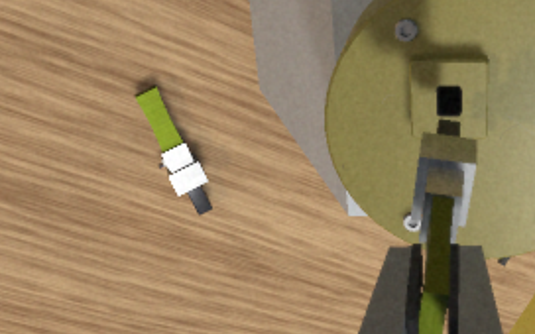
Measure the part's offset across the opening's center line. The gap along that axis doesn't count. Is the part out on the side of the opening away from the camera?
Yes

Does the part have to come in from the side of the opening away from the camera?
Yes

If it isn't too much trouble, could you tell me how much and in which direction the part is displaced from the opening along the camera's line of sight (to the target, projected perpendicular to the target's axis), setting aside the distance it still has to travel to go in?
1.9 mm away from the camera

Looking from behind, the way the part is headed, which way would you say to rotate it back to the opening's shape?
Counterclockwise.

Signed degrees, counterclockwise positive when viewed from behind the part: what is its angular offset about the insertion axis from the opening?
-9

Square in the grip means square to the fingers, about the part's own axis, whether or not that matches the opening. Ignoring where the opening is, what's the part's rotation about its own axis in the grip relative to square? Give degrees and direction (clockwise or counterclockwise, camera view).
9° clockwise

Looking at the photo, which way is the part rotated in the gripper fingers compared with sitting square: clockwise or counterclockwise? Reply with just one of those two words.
clockwise

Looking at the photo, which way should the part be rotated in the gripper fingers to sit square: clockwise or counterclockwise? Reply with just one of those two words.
counterclockwise
